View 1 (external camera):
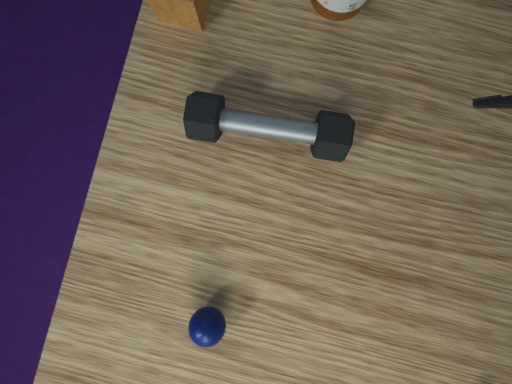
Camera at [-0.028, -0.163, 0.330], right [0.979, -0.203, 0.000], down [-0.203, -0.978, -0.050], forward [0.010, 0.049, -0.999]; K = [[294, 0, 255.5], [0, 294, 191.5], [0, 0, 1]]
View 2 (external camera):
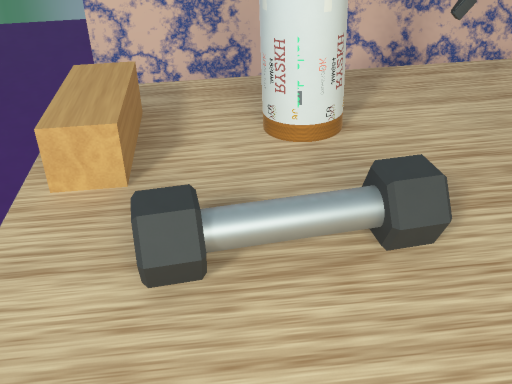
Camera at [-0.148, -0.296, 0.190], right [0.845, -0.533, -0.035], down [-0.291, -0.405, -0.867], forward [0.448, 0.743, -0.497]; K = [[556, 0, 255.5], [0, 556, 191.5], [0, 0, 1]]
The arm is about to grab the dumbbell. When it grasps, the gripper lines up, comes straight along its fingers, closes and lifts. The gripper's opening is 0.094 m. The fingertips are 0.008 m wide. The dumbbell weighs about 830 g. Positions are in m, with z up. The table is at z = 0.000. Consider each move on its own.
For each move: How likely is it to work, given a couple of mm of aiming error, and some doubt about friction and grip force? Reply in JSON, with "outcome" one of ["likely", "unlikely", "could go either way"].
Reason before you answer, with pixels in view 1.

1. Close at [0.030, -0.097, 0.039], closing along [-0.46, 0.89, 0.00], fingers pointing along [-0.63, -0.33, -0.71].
Open fingertips: [269, 95] and [329, 166]
Their height above the table: 0.039 m
Way in: clear.
The fingers overlap it by 0.013 m from their tips.
They only catch its edge, so the first finger pushes it aside.
Answer: {"outcome": "unlikely"}

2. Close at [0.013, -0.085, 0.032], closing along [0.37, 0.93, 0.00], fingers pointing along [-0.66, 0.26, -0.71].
Open fingertips: [272, 169] and [287, 80]
Their height above the table: 0.032 m
Way in: clear.
The fingers overlap it by 0.007 m from their tips.
They meet a corner or a slope.
That's too steep for friction to hold.
Answer: {"outcome": "unlikely"}

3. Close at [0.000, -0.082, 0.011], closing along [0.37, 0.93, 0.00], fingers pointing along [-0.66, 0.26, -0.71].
Open fingertips: [258, 171] and [273, 87]
Their height above the table: 0.011 m
Way in: clear.
The fingers overlap it by 0.037 m from their tips.
Width at the pads: 0.023 m
Once gripped, the pads press on it head-on.
Weight: about 830 g
Center of mass: [268, 126]
The pads can hold that.
Answer: {"outcome": "likely"}
